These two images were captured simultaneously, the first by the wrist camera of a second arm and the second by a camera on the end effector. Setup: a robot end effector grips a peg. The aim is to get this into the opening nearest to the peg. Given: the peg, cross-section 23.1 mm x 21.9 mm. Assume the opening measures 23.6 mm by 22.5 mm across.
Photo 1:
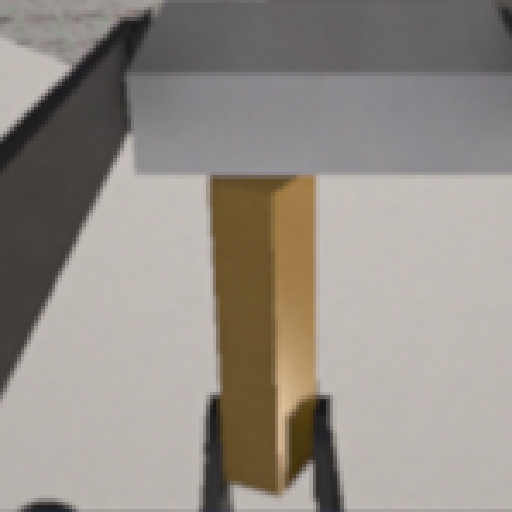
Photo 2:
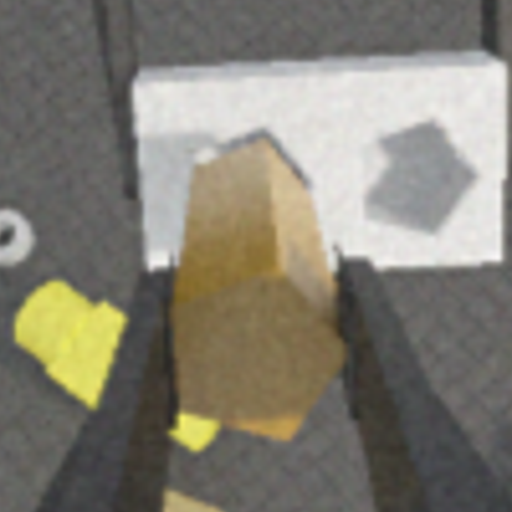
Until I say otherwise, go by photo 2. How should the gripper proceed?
It's lined up and straight, so guide it straight in.
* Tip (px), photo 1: (258, 164)
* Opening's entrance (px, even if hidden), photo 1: (256, 121)
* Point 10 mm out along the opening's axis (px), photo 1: (258, 163)
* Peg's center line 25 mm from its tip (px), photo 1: (261, 262)
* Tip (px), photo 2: (248, 201)
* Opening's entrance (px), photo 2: (247, 189)
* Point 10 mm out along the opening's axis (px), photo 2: (248, 201)
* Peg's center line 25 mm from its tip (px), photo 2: (249, 235)
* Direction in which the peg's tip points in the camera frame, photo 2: [-0.02, -0.31, 0.95]
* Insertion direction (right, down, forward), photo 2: [-0.03, -0.31, 0.95]
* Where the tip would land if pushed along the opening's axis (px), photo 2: (247, 189)
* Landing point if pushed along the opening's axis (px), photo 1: (256, 121)
